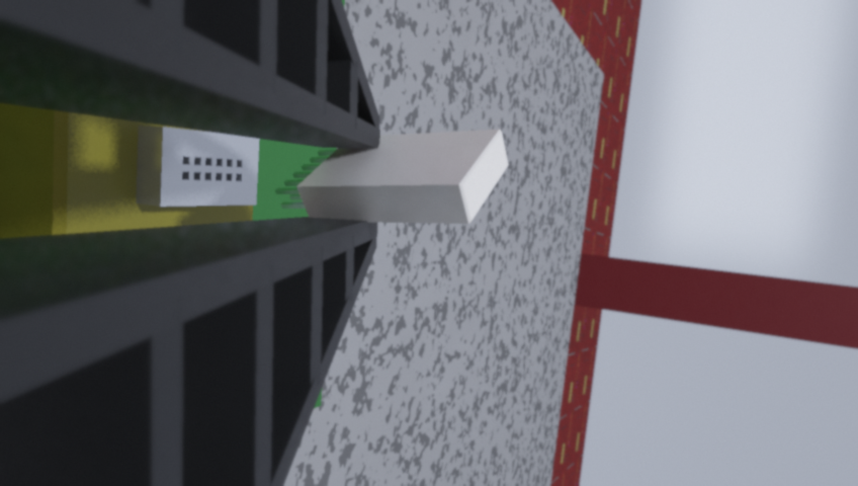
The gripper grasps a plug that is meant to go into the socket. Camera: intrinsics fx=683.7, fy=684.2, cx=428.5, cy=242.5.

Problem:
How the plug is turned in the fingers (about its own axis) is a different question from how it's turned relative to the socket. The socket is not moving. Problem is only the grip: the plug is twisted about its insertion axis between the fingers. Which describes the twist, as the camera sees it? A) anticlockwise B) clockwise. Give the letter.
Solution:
A
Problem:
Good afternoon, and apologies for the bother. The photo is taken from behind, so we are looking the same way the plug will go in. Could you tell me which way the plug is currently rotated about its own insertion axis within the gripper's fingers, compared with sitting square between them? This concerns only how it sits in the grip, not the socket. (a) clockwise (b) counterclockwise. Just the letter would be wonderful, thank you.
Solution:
b
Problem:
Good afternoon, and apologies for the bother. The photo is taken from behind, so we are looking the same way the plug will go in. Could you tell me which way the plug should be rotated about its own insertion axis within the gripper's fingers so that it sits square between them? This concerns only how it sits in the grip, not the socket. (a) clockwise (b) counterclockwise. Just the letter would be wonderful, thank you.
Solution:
a
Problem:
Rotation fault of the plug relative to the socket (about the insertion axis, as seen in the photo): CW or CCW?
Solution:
CCW
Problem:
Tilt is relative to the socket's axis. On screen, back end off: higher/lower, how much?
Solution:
Higher, 5°
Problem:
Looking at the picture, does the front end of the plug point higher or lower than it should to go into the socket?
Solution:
lower
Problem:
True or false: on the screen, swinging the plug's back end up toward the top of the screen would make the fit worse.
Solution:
True
